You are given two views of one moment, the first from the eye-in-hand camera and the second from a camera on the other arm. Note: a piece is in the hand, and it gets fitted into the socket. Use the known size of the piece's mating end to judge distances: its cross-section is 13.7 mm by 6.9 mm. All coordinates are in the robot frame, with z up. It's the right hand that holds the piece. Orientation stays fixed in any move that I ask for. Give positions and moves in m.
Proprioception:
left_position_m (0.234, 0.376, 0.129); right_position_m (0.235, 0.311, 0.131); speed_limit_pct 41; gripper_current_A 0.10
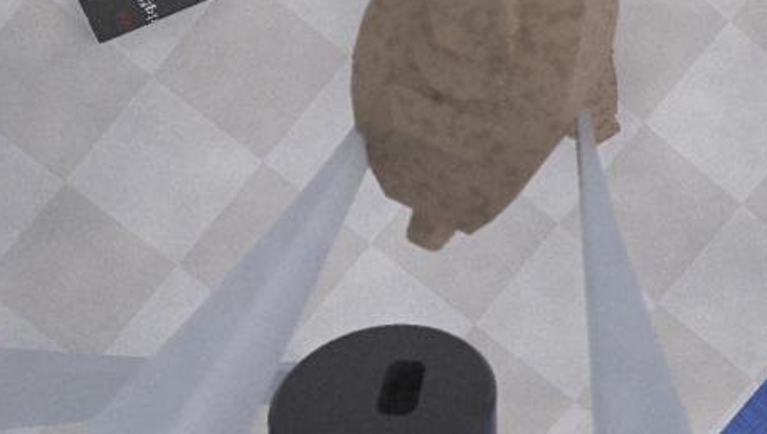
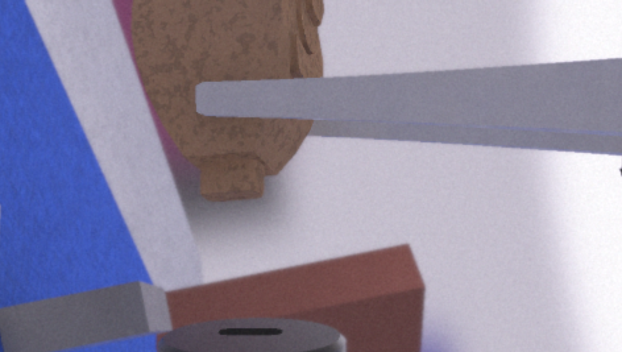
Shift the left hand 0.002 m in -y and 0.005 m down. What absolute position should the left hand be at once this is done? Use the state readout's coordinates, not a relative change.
(0.234, 0.374, 0.124)
